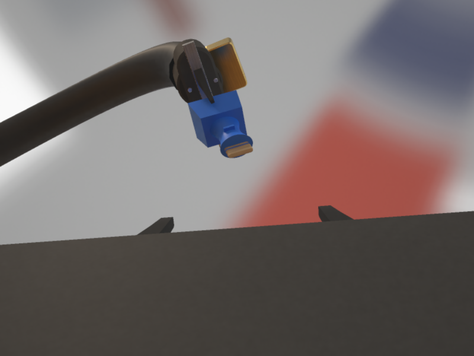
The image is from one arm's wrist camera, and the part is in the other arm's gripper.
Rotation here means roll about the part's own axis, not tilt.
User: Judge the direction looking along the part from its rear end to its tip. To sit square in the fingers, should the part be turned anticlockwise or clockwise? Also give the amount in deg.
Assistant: 6° clockwise
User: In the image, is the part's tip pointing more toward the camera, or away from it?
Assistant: toward
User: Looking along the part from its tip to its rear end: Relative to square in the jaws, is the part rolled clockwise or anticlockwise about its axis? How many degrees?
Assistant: 6° clockwise
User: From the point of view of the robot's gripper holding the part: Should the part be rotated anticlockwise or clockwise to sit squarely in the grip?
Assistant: clockwise
